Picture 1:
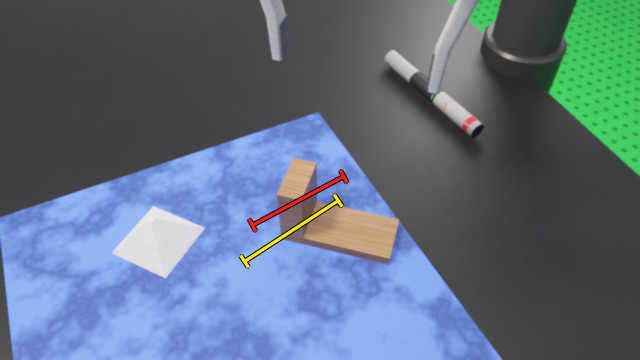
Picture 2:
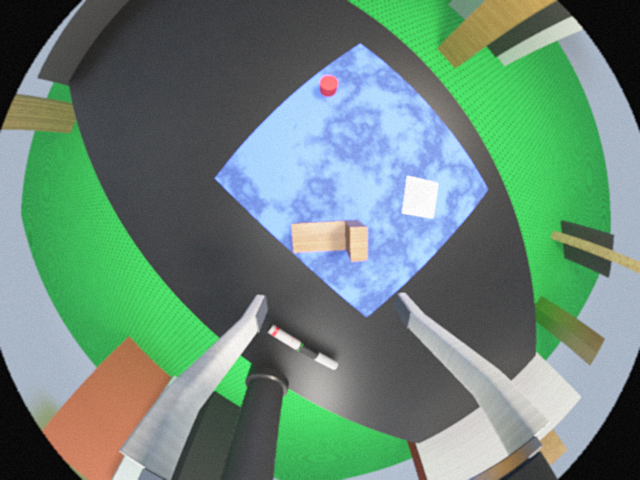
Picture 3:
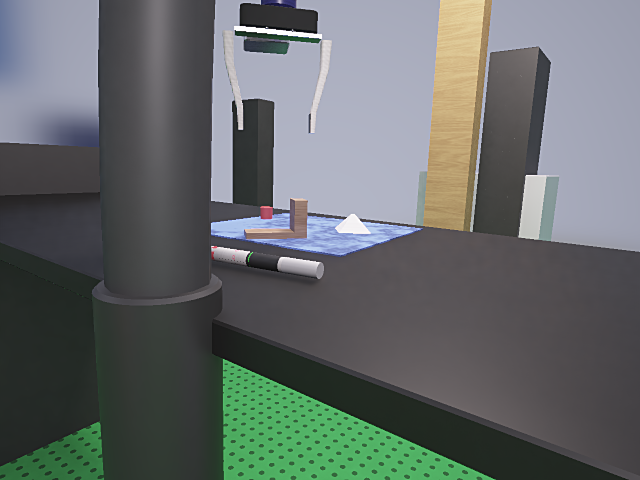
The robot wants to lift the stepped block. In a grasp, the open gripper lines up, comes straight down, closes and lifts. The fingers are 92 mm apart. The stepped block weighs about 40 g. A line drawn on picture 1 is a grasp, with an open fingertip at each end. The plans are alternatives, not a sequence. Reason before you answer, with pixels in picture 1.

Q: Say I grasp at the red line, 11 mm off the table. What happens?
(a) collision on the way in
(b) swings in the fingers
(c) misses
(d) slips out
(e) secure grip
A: Open fingertips: [252, 225] and [343, 176]
Way in: clear.
The fingers overlap it by 45 mm from their tips.
They meet a corner or a slope.
That's too steep for friction to hold.
Answer: d

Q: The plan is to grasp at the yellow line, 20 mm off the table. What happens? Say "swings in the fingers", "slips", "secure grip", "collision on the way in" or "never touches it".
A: Open fingertips: [244, 261] and [338, 200]
Way in: clear.
The fingers overlap it by 37 mm from their tips.
They meet a corner or a slope.
That's too steep for friction to hold.
Answer: slips
